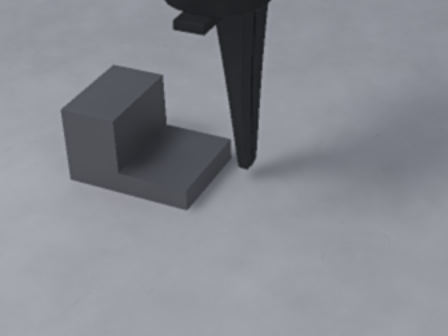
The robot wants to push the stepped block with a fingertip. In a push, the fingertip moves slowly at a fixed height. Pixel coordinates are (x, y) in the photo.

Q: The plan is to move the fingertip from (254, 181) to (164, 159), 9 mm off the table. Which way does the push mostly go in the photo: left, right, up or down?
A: left

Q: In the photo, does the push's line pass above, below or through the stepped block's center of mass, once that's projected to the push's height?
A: Through it

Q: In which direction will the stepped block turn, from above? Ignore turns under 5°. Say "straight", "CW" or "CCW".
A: straight
